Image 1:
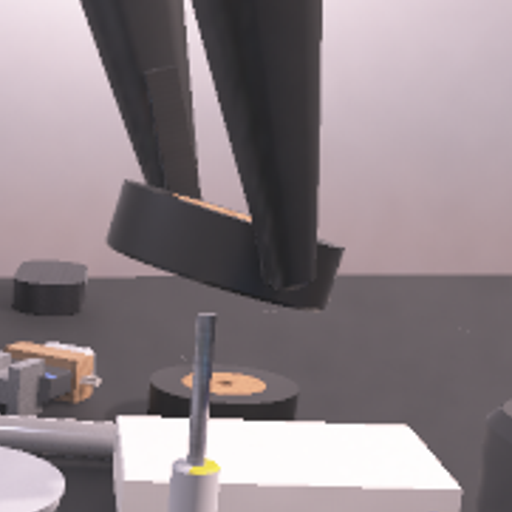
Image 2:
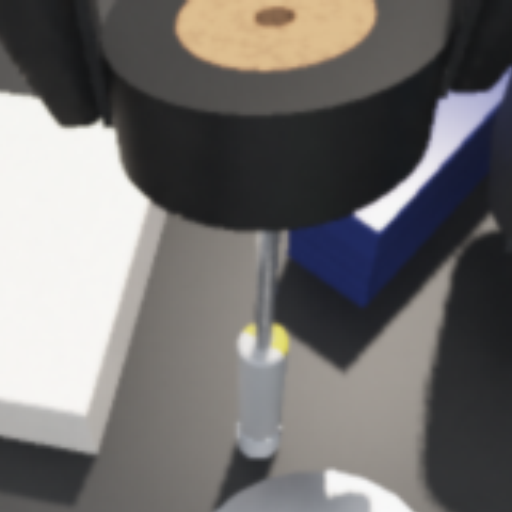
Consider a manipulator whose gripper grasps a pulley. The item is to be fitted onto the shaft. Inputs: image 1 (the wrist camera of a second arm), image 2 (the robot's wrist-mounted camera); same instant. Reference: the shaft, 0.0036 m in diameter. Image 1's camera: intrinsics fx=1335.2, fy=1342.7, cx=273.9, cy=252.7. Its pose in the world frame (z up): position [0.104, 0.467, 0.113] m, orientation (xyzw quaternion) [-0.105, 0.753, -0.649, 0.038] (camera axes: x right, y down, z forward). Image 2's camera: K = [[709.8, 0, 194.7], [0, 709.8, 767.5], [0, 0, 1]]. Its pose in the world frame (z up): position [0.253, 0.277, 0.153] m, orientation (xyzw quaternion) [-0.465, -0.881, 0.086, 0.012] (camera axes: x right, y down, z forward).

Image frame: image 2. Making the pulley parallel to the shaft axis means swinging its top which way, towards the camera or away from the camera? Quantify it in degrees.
towards, 14.0°

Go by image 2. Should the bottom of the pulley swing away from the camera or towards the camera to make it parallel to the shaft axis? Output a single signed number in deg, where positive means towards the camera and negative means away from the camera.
-14.0

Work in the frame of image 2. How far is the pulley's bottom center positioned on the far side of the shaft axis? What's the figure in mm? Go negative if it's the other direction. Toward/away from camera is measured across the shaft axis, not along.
1.2

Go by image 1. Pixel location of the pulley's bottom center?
(215, 277)

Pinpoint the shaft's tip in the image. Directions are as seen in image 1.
(206, 314)

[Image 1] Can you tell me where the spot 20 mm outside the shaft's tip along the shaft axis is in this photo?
(214, 210)

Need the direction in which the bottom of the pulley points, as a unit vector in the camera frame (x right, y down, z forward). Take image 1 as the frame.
[-0.30, 0.95, 0.05]

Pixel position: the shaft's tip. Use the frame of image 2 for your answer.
(270, 194)

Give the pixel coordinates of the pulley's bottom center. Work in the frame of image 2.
(271, 139)

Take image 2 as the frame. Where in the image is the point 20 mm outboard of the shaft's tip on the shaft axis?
(277, 39)

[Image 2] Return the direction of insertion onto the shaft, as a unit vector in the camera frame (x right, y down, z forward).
[0.06, 0.16, 0.98]

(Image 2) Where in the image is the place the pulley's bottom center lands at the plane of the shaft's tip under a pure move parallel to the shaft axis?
(269, 187)

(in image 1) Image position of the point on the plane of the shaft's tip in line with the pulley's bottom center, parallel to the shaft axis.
(212, 314)

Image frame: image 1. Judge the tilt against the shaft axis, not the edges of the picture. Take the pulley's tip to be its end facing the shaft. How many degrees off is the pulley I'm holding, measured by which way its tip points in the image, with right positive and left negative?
-12.9°

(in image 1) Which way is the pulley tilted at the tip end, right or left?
Left

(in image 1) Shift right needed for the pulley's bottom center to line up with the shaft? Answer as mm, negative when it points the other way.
-1.1
